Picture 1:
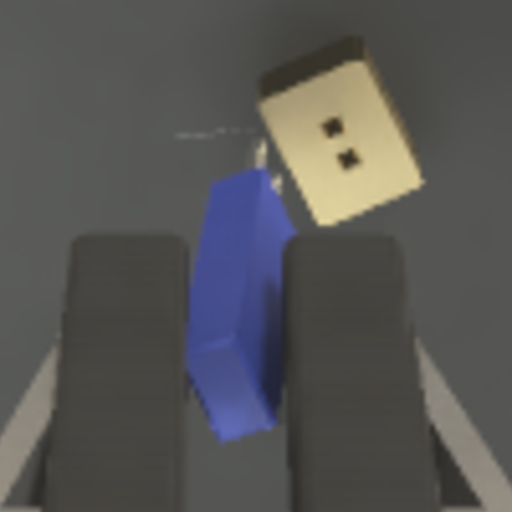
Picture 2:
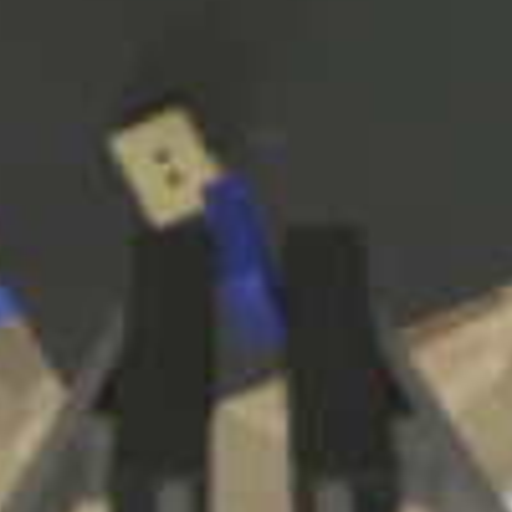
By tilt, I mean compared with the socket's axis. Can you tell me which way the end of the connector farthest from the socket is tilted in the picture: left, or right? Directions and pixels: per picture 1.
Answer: Left
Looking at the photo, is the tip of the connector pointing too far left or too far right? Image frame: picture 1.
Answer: It's pointing too far right.
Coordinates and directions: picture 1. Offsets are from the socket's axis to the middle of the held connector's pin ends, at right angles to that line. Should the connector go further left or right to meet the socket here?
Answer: right
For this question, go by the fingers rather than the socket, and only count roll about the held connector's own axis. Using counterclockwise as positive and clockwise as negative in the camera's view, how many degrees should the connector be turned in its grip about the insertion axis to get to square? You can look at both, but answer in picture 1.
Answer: -23°
